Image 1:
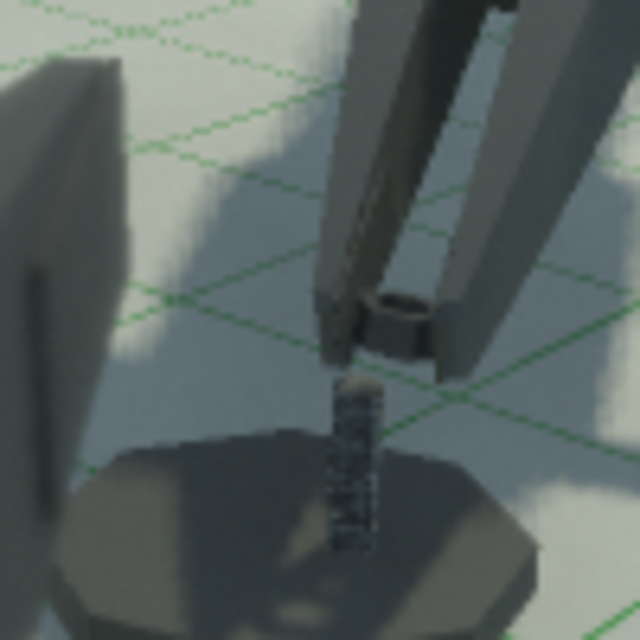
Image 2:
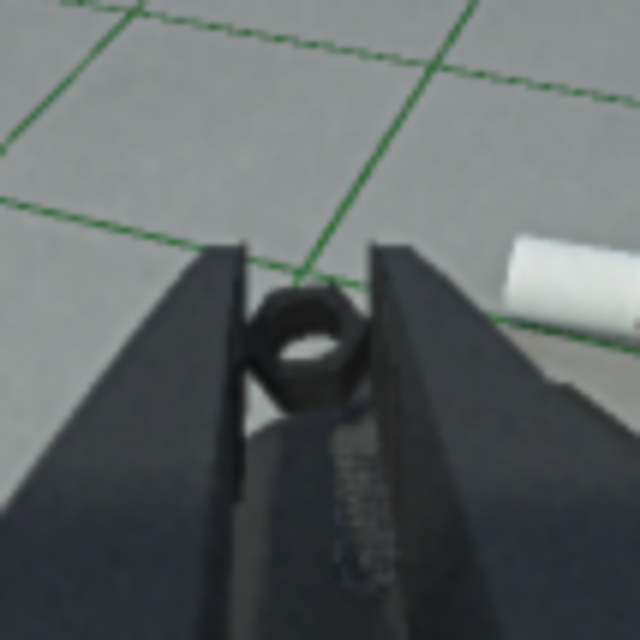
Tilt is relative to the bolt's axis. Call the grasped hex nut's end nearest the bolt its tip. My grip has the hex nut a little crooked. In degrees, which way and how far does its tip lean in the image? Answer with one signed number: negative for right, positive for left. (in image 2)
-7°
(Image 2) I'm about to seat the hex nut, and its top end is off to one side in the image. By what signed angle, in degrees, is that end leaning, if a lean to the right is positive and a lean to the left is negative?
-7°
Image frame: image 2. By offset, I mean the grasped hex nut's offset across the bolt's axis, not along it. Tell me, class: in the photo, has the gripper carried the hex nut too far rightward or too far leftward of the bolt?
It has carried it too far leftward.
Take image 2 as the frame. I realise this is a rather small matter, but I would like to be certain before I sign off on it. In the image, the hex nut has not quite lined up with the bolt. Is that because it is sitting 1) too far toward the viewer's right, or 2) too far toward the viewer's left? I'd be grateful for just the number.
2
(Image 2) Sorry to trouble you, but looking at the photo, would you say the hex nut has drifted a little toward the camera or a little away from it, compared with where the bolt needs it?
away
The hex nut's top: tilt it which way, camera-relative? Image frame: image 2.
Away from the camera.
